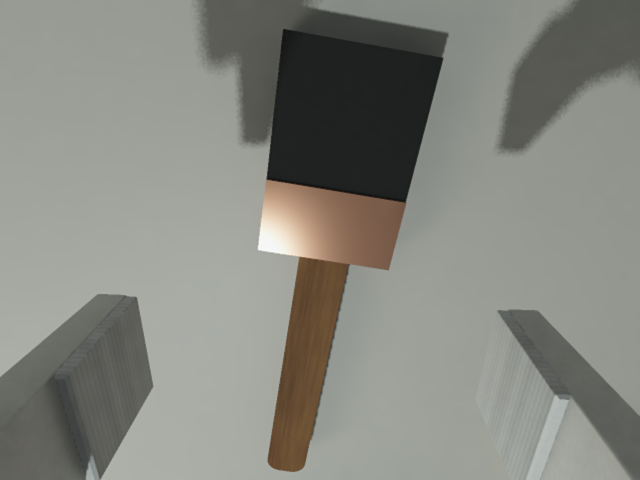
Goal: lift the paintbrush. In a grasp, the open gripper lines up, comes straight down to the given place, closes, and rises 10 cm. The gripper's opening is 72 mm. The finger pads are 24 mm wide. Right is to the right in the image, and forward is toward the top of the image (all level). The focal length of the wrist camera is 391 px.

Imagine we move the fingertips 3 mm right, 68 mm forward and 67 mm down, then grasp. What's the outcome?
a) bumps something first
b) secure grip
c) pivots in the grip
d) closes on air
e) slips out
b
